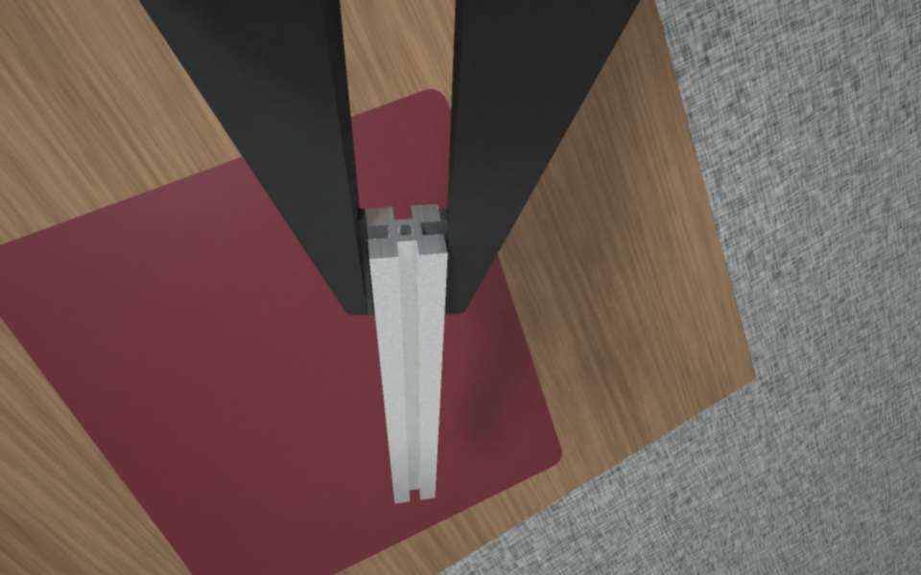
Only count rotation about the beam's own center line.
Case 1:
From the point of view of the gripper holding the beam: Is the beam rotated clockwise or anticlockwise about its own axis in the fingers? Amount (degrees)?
Anticlockwise, 6°

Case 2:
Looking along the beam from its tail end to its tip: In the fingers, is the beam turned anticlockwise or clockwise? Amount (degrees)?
Anticlockwise, 6°

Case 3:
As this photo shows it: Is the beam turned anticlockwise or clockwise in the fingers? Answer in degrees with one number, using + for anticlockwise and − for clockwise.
6

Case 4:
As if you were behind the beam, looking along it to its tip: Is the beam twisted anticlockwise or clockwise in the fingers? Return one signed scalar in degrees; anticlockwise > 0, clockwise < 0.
6

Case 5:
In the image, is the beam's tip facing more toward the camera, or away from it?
Away
